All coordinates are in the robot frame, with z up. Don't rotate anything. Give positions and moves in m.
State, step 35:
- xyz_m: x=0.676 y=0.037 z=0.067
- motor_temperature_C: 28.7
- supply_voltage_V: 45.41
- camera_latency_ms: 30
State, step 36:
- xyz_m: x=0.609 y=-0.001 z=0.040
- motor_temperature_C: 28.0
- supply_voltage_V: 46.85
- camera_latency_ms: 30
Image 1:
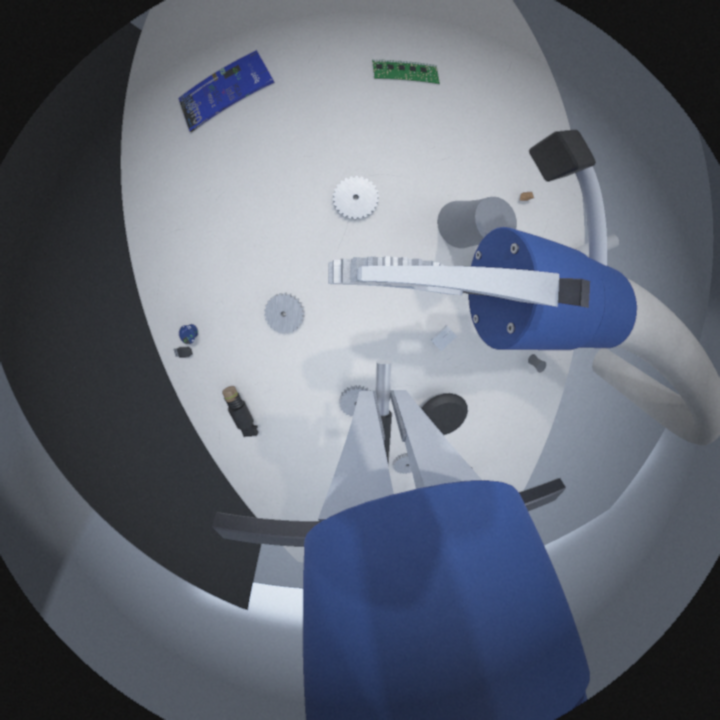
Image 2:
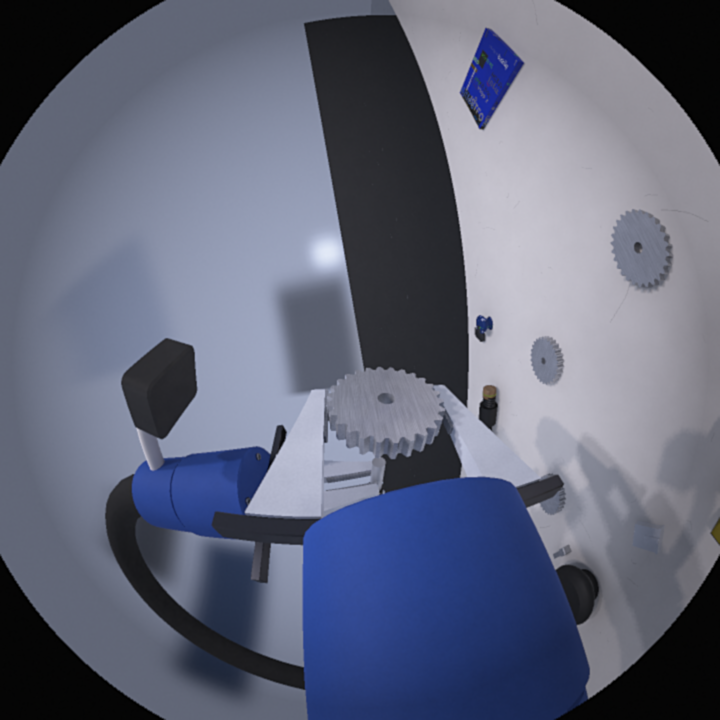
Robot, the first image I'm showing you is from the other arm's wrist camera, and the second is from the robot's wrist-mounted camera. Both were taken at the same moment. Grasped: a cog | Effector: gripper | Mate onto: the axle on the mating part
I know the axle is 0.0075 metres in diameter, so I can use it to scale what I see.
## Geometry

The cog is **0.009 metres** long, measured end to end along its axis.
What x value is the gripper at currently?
0.609 m
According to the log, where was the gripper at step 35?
x=0.676 y=0.037 z=0.067
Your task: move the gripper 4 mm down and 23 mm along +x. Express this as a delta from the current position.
x=0.023 y=0.000 z=-0.004
